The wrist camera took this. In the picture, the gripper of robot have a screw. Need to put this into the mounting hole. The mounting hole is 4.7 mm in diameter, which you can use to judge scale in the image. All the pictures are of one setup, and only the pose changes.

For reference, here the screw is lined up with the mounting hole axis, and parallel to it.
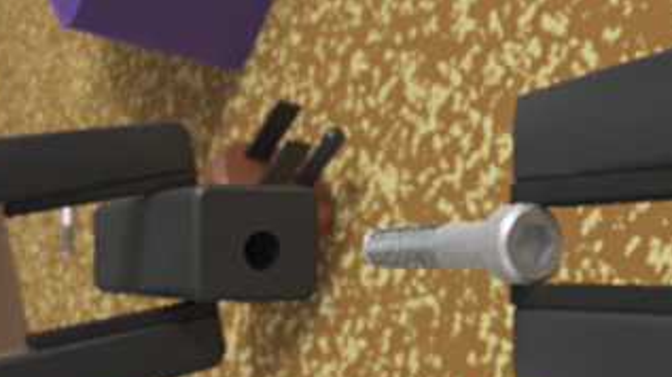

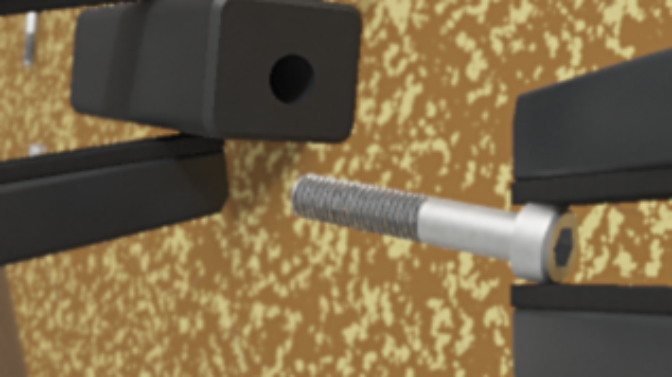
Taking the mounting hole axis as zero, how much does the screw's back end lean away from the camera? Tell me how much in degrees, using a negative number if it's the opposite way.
26

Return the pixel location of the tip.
[303, 196]

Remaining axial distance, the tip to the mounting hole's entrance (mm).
8 mm

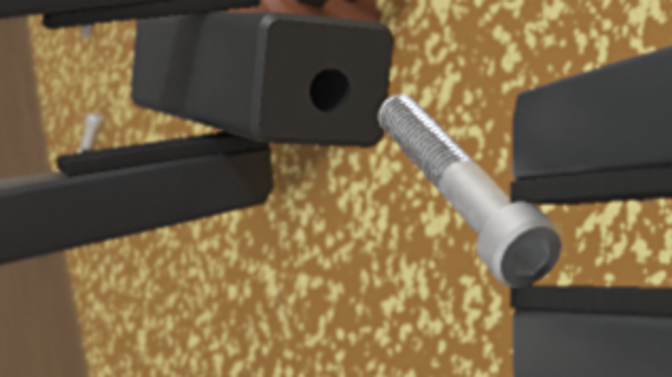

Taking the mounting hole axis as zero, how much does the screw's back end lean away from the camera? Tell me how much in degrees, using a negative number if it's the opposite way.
2

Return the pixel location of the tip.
[397, 112]

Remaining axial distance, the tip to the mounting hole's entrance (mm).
17 mm

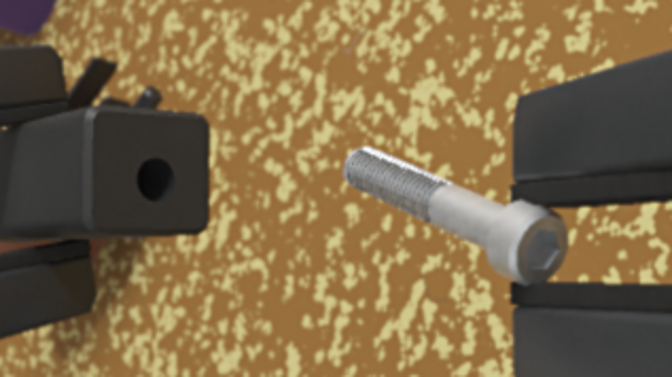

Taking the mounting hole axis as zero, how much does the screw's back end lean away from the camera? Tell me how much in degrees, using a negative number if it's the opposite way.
-6

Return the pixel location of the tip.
[360, 167]

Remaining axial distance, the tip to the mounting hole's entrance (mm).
27 mm

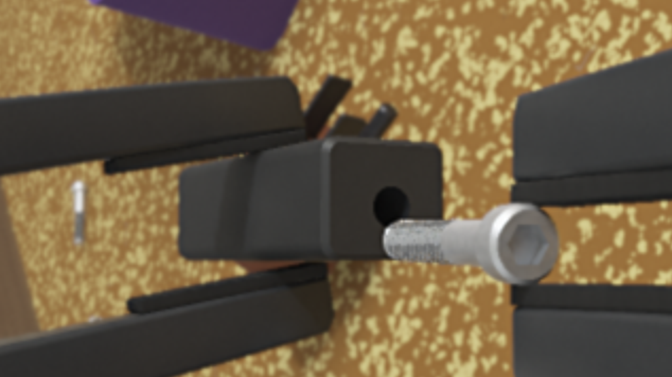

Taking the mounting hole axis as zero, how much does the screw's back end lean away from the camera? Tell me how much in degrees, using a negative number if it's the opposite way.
-8

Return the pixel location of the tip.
[402, 241]

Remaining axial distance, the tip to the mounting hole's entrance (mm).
17 mm

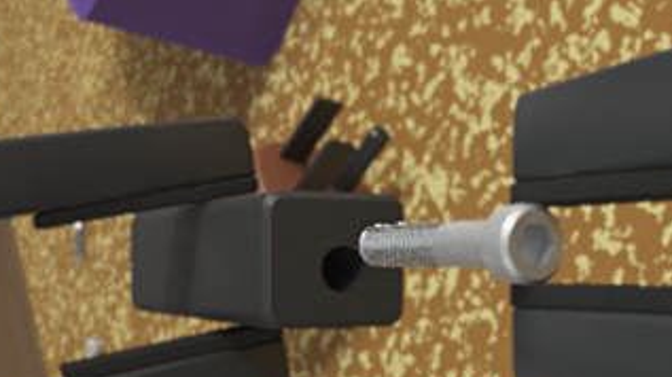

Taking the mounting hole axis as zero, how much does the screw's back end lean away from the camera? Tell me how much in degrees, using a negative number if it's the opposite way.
1

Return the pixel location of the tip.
[377, 245]

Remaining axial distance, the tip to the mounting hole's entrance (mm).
8 mm

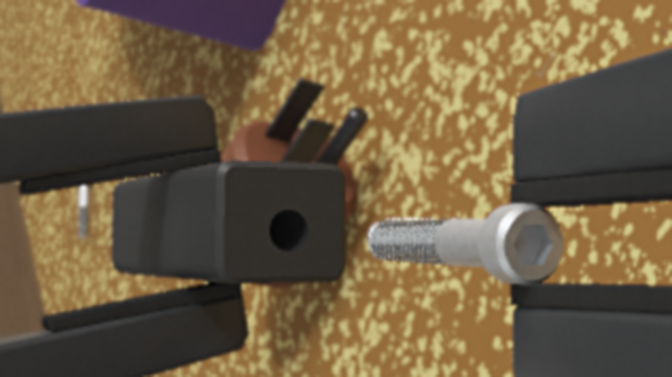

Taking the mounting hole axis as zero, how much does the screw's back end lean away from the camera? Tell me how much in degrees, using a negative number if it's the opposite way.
-1

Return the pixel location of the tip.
[385, 240]

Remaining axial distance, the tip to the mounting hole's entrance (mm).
24 mm

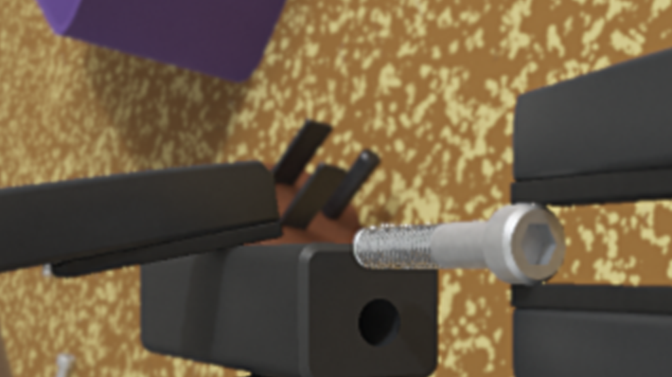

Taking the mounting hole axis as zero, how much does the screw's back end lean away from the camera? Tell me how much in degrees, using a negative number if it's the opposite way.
1

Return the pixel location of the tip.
[371, 247]

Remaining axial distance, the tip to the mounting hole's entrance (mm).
3 mm
